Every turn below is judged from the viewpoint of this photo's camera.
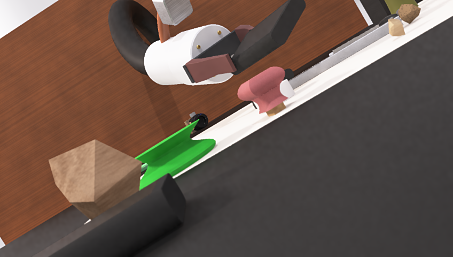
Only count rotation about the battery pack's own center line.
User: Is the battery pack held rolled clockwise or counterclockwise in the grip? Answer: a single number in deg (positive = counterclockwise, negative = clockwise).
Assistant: 19

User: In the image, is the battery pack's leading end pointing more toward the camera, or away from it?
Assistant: Toward
